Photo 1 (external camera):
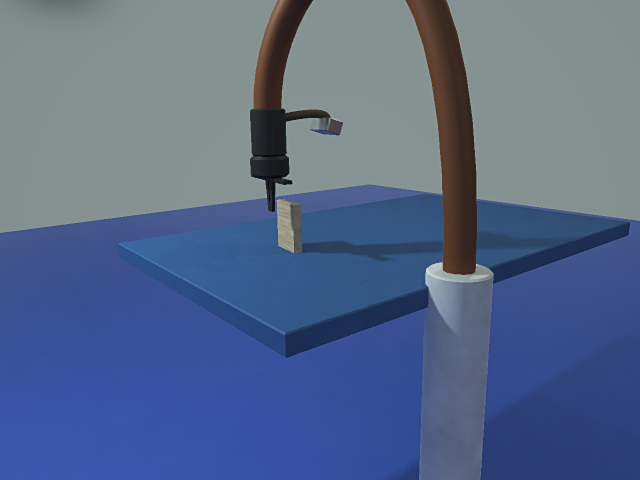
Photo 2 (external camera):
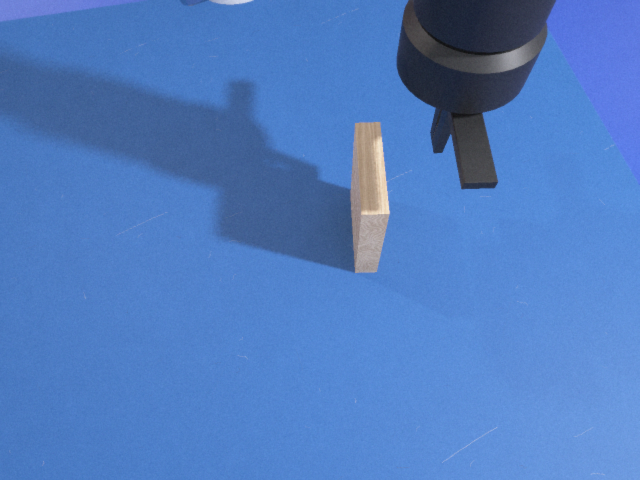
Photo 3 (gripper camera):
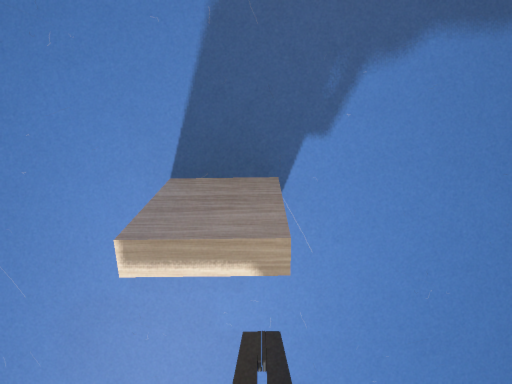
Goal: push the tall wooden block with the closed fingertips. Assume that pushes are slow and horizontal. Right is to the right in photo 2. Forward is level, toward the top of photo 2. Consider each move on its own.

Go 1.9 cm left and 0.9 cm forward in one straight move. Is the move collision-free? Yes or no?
Yes

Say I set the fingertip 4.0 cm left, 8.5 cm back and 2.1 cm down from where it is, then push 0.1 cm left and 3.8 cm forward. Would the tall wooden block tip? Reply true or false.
false

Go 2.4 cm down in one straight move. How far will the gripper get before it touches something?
All the way
